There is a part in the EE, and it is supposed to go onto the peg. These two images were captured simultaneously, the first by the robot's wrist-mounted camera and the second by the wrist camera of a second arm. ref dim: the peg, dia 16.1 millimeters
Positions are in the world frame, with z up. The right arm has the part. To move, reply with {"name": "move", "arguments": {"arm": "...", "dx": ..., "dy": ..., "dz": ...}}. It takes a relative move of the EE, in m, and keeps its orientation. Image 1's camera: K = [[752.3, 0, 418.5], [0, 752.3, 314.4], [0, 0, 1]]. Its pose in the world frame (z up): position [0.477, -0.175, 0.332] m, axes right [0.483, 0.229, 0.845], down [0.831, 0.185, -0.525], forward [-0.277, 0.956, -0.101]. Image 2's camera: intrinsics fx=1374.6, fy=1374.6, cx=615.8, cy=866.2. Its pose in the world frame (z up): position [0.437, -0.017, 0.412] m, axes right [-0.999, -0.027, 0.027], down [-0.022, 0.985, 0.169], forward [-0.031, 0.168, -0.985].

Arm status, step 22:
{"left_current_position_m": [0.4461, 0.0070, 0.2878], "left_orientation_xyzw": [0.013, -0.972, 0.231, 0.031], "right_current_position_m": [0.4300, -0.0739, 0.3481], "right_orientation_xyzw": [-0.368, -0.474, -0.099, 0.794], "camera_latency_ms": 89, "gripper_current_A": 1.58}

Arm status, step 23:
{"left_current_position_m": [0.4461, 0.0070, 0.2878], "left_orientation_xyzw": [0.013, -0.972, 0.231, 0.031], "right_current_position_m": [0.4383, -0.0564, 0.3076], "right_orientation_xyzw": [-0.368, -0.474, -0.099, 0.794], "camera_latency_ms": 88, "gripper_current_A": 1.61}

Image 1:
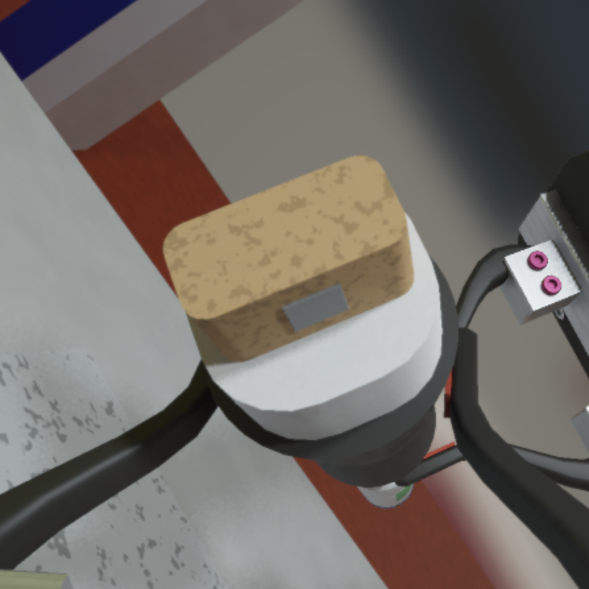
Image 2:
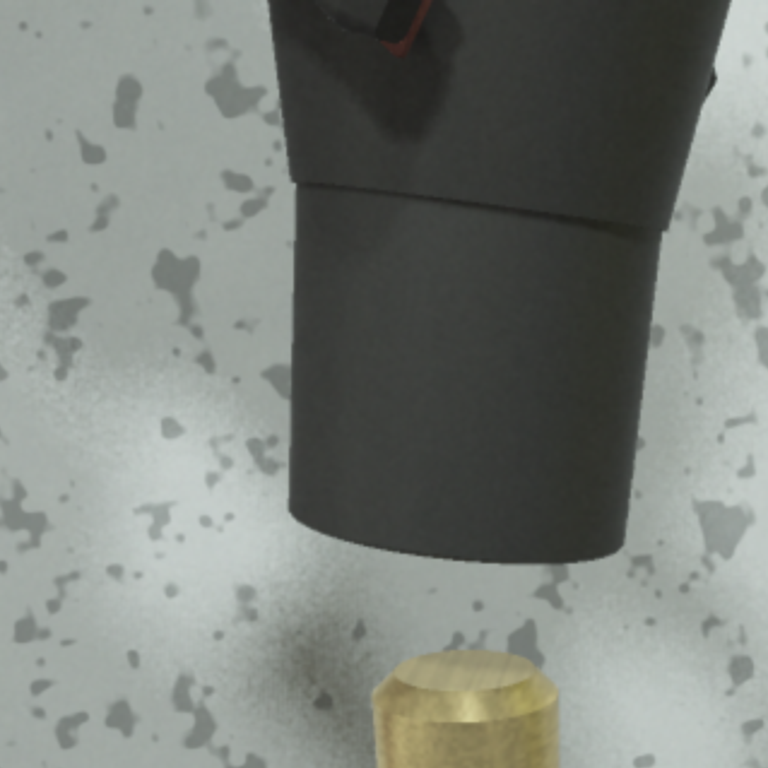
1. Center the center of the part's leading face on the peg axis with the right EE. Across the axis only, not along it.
{"name": "move", "arguments": {"arm": "right", "dx": 0.0000, "dy": 0.0000, "dz": 0.0000}}
